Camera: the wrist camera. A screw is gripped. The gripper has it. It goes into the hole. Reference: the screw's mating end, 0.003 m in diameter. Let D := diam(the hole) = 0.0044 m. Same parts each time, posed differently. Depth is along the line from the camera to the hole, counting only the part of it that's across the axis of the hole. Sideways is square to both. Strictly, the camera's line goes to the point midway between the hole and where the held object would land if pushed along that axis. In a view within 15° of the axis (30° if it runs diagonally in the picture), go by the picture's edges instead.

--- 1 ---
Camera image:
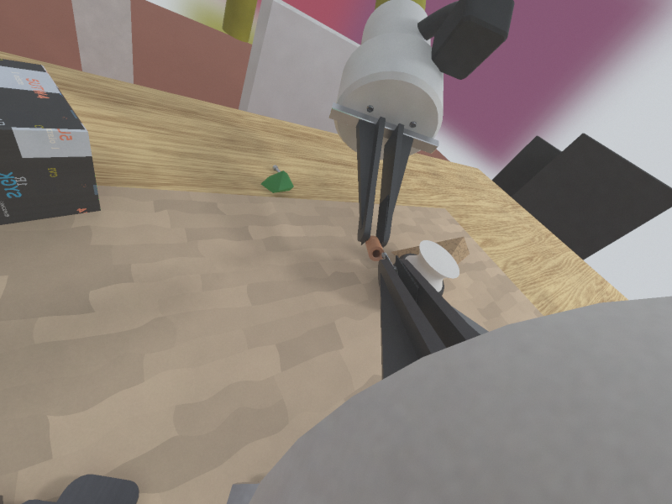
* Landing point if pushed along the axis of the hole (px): x=383, y=253

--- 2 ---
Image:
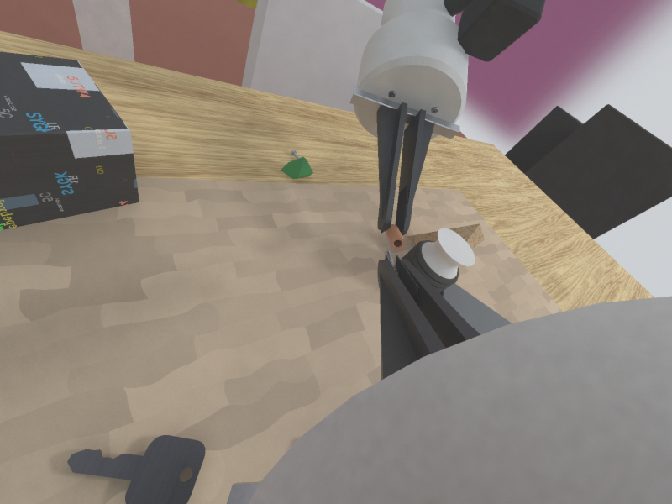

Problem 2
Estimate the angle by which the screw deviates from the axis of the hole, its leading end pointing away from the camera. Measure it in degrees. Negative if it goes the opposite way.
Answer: 2
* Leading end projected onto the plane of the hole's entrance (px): x=385, y=244

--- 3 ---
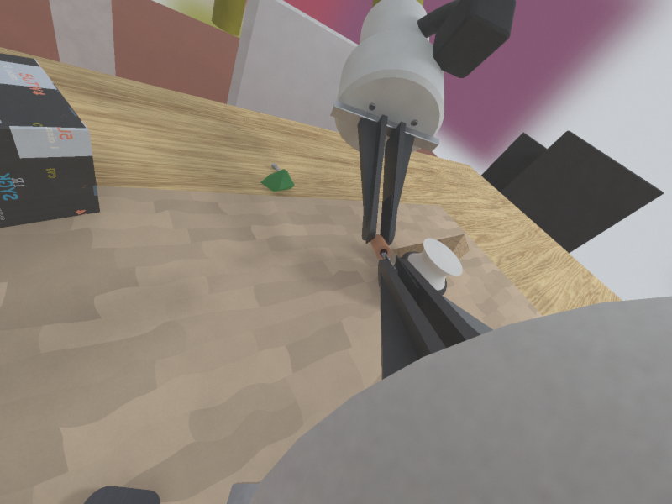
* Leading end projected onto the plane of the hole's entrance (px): x=383, y=253

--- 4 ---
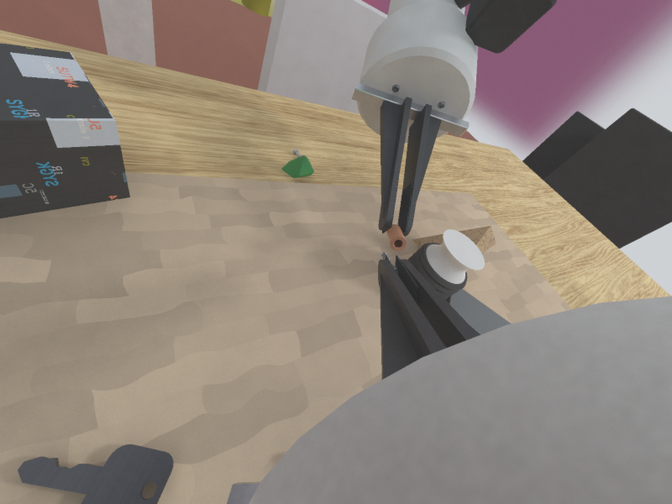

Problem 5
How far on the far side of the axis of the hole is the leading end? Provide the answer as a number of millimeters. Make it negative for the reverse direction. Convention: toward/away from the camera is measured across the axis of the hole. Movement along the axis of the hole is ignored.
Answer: 3
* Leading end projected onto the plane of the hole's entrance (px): x=383, y=253

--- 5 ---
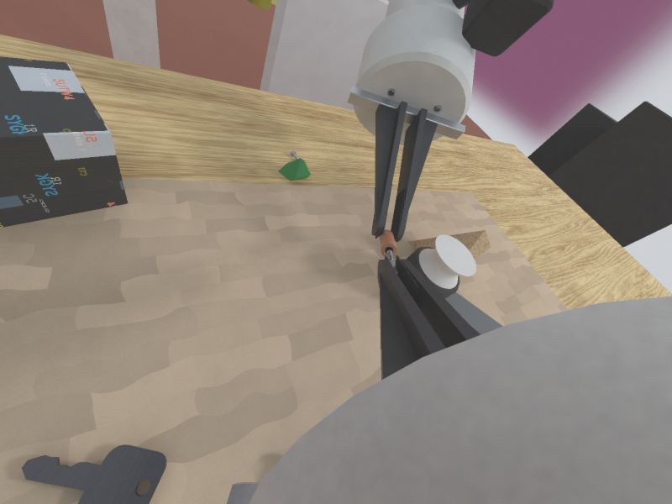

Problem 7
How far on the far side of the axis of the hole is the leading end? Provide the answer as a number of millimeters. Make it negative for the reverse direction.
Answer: 0

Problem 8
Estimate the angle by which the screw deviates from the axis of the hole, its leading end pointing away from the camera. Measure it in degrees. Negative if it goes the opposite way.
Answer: 0
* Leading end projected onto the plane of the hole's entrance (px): x=389, y=251

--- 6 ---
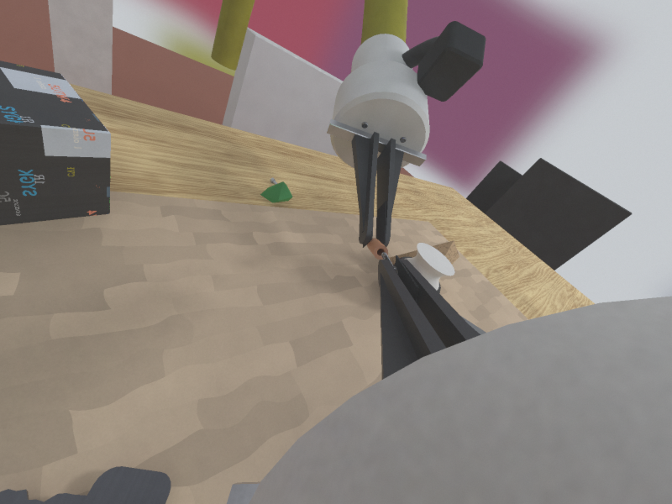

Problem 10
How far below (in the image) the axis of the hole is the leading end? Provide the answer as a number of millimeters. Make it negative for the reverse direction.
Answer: -1
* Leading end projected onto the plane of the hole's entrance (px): x=379, y=250

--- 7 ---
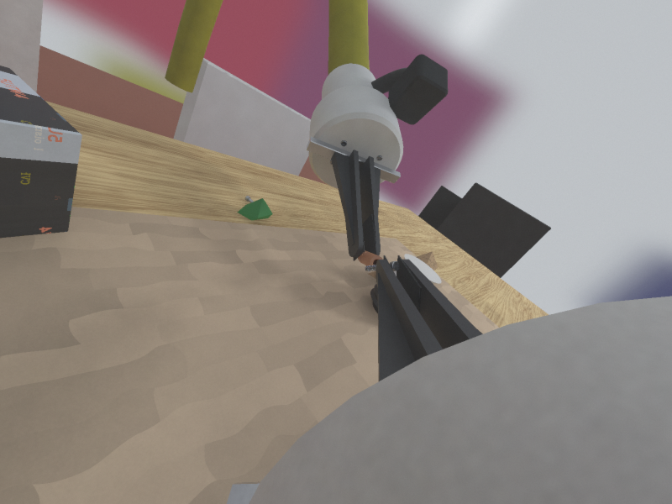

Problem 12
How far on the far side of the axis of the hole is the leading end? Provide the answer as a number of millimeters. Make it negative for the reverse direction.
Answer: -8

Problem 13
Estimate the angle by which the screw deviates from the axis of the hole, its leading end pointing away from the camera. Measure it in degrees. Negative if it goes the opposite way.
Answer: -6
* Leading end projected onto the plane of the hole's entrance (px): x=361, y=265

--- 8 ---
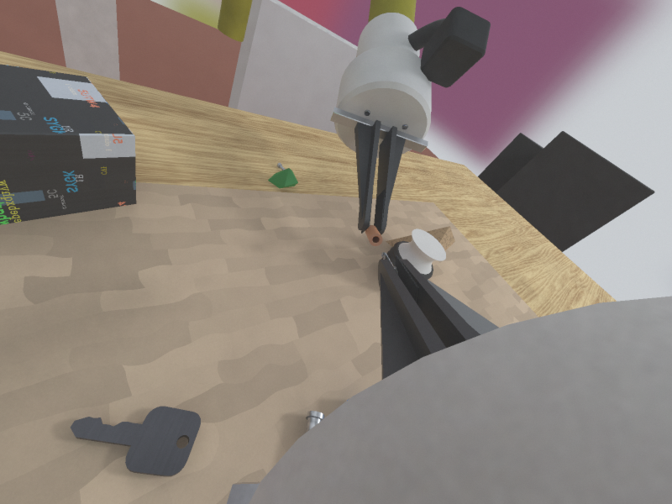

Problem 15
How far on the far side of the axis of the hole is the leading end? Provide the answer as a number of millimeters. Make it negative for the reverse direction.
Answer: 0
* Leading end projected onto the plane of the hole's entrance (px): x=375, y=239
